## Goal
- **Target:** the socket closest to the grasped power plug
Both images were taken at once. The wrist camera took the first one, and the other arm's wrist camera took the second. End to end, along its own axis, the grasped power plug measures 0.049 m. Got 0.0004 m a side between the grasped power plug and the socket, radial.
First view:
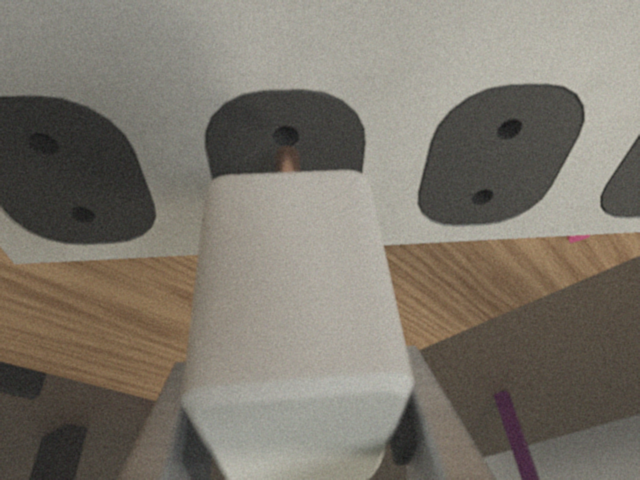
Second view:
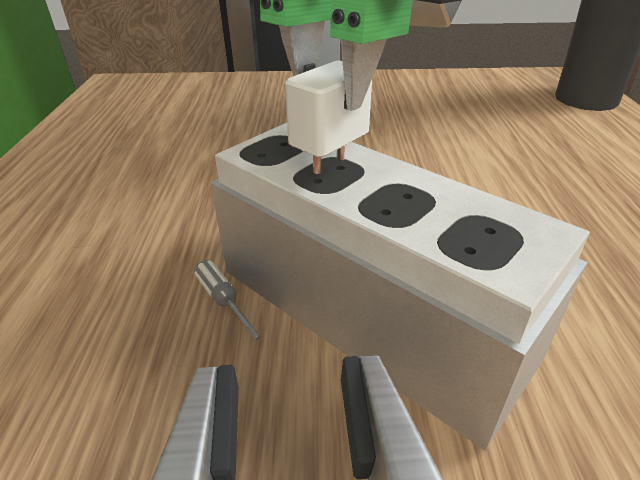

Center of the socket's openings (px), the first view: x=287, y=173
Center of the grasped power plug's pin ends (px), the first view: x=288, y=190
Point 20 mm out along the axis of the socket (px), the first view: x=291, y=248
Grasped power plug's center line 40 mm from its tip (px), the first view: x=299, y=383
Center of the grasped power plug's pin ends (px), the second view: x=329, y=165
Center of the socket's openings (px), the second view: x=329, y=174
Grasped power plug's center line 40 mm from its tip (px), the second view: x=329, y=93
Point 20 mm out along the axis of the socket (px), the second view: x=329, y=140
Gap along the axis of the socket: 5.2 mm
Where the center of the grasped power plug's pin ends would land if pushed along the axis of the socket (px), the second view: x=329, y=174
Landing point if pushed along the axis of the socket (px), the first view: x=288, y=173

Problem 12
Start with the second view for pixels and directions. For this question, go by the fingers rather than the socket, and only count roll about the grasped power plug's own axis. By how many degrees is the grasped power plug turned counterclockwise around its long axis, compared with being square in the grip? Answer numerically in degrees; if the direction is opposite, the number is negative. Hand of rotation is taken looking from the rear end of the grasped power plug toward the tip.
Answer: 0
